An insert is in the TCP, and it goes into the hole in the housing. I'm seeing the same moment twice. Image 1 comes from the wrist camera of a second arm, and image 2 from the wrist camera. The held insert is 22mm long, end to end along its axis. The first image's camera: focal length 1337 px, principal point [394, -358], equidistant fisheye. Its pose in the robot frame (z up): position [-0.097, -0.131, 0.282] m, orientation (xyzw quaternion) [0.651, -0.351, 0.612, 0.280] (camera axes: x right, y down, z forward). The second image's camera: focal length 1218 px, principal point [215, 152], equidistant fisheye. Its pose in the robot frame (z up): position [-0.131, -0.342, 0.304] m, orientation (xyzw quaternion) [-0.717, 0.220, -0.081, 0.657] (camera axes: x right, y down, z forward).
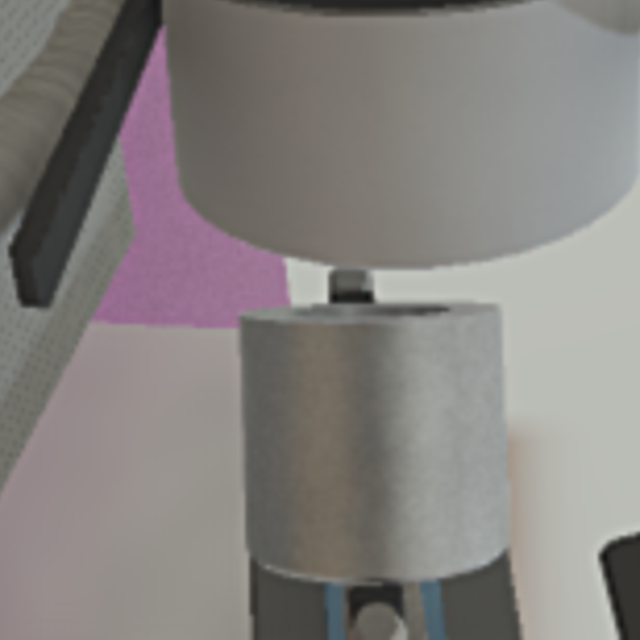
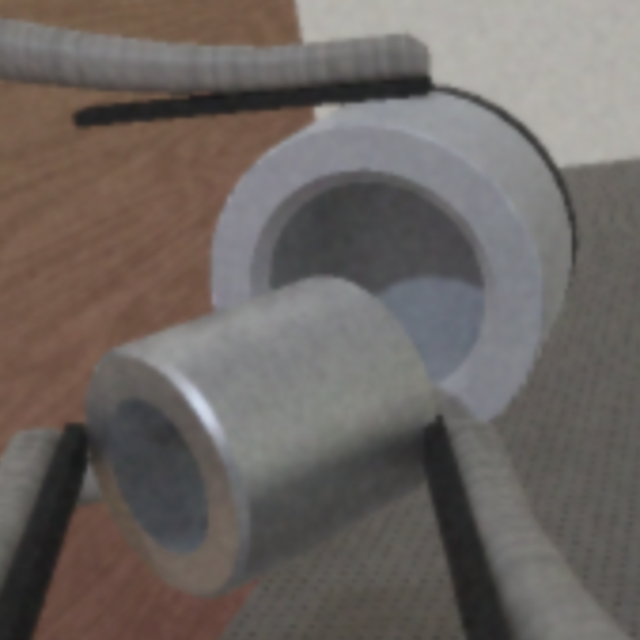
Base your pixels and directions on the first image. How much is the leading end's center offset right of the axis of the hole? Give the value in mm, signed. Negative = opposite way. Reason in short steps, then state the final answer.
Leading end at [370, 311], hole at [408, 161]
Gap along the axis ≈ 15.7 mm
Pushed straight in, it lands at [362, 150]
Its miss has a component of 45.8 px left
Scale that way ≈ 12.41 px/mm
Offset = 45.8 / 12.41 = 3.7 mm
Answer: -3.7
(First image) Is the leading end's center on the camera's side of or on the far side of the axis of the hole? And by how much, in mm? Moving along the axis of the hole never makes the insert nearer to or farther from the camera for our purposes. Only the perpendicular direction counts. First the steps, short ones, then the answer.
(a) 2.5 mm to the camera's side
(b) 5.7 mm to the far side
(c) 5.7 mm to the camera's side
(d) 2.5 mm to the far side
The first image: leading end at [370, 311], hole at [408, 161]
The second image: leading end at [346, 392], hole at [370, 297]
Let g be the gap along the axis, d the offset away from the first image's camera, and s the offset to the right in the first image
s ≈ -3.7 mm
In the first image it looks 13.2 mm out along the axis: 0.91 g - 0.42 d - 0.01 s = 13.2
In the second image it looks 4.3 mm across the axis (right is positive): 0.74 d - 0.67 s = 4.3
Solving: g = 15.6 mm, d = 2.5 mm
Answer: d
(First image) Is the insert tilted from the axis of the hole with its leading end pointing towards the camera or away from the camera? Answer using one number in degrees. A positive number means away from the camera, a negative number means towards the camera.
27
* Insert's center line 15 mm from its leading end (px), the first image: [375, 476]
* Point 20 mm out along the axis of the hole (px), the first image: [416, 365]
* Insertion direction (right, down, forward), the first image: [-0.03, -1.00, -0.05]
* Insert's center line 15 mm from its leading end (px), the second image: [221, 448]
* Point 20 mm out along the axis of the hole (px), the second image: [303, 371]
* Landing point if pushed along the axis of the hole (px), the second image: [393, 332]
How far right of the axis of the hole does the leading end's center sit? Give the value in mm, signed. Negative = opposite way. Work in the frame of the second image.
2.8
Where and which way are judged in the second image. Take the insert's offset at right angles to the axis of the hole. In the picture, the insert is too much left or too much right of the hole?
Too much right
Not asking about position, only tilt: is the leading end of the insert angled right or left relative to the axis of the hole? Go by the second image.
Right
